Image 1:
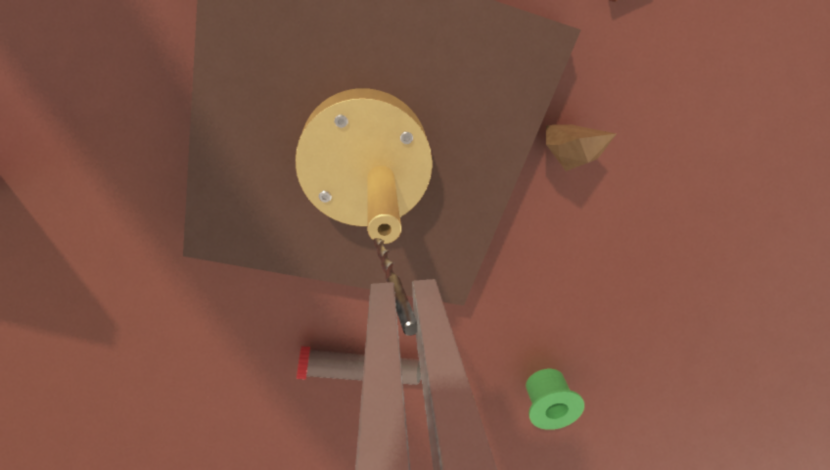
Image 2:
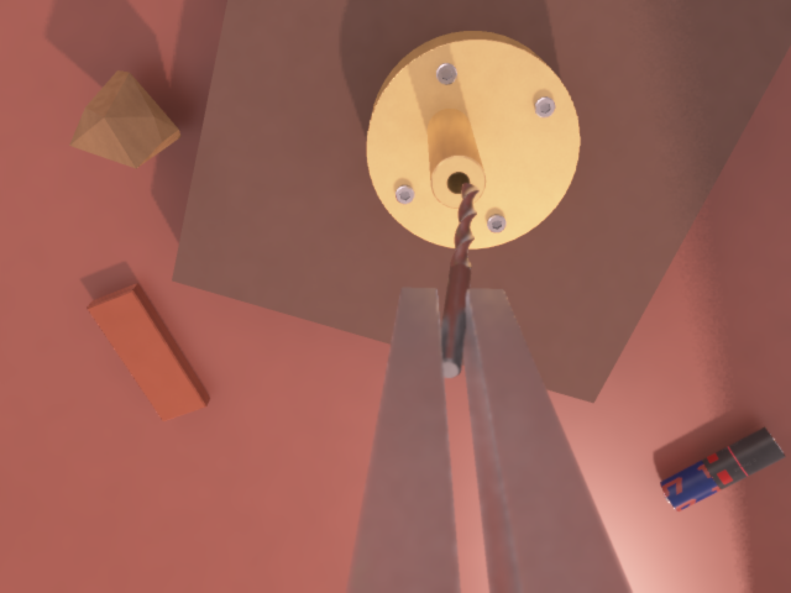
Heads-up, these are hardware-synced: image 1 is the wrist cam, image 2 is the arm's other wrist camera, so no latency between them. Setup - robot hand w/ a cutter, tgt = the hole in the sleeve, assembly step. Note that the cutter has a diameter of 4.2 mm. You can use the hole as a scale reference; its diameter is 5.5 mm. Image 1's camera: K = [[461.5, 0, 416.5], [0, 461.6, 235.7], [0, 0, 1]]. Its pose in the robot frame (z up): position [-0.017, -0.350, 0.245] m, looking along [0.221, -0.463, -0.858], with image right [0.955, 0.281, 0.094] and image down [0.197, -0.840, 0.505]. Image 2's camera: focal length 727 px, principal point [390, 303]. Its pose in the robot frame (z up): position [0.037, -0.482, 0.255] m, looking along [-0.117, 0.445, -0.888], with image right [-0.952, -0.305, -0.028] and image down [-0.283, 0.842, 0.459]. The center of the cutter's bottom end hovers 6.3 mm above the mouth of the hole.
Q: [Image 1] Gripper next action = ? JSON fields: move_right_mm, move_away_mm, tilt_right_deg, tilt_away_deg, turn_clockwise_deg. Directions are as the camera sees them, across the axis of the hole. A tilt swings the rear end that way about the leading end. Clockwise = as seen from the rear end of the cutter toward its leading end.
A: {"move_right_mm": 2.4, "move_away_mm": -1.0, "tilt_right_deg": -7, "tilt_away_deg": 9, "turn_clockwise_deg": 0}
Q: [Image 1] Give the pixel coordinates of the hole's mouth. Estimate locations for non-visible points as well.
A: [384, 229]
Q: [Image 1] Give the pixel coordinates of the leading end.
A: [378, 240]
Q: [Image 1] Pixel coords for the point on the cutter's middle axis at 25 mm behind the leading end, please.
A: [388, 267]
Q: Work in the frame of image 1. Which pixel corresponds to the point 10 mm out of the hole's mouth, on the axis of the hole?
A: [385, 243]
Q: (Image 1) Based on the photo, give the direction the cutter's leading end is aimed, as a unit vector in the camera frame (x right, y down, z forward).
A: [-0.21, -0.35, 0.91]
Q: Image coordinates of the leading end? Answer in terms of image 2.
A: [470, 187]
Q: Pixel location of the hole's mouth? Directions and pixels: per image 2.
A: [458, 183]
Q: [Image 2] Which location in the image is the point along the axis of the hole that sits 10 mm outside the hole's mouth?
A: [460, 196]
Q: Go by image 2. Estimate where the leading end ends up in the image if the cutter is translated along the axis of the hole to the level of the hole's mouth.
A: [468, 179]
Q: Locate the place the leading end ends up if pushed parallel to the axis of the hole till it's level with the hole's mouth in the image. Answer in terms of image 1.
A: [378, 232]
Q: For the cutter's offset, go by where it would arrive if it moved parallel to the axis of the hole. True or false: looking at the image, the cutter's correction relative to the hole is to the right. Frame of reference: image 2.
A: False
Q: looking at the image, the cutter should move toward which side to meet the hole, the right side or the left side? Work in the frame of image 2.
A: the left side
